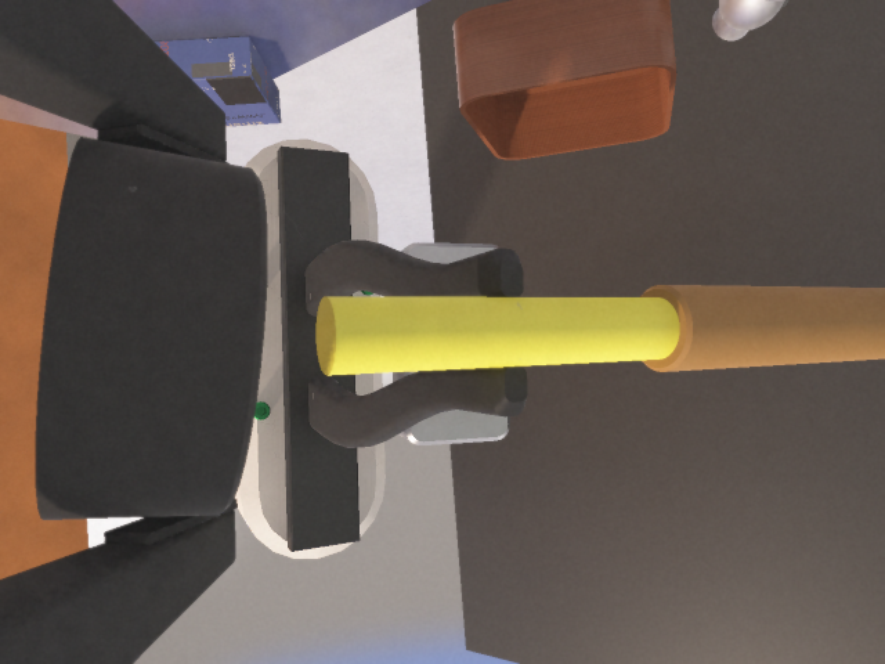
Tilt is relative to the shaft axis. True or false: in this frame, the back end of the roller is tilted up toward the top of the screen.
True
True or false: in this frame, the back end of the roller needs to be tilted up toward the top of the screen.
False
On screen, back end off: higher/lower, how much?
Higher, 6°
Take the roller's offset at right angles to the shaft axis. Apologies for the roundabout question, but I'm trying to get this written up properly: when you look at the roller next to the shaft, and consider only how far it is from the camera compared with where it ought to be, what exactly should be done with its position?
Move it closer to the camera
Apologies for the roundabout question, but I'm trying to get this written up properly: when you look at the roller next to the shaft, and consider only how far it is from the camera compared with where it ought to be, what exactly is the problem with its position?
It's too far from the camera
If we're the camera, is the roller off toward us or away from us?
away from us
